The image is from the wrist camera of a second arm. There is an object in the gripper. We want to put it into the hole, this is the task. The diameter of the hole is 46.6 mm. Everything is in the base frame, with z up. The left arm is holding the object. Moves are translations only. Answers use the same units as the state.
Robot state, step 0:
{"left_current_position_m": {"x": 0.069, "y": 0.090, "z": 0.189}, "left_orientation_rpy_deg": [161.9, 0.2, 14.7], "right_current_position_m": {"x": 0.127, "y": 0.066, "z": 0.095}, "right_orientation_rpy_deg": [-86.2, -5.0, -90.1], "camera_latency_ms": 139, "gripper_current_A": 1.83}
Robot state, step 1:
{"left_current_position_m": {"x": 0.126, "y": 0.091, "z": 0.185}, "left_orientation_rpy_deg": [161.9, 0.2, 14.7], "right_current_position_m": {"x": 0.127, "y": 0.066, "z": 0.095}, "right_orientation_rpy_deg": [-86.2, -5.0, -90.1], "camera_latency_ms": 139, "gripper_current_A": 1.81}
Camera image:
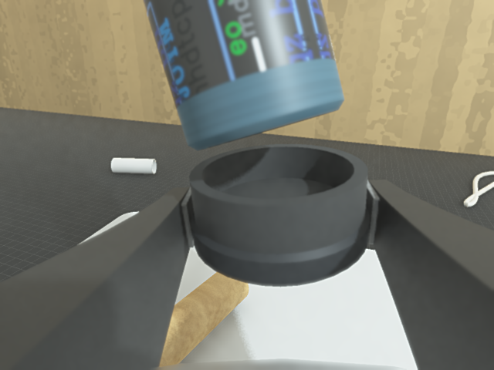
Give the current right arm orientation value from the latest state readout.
[-86.2, -5.0, -90.1]
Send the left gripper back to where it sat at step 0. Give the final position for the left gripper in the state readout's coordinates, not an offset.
{"x": 0.069, "y": 0.090, "z": 0.189}
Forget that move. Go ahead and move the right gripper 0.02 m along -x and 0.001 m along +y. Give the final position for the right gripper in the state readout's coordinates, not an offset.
{"x": 0.107, "y": 0.067, "z": 0.095}
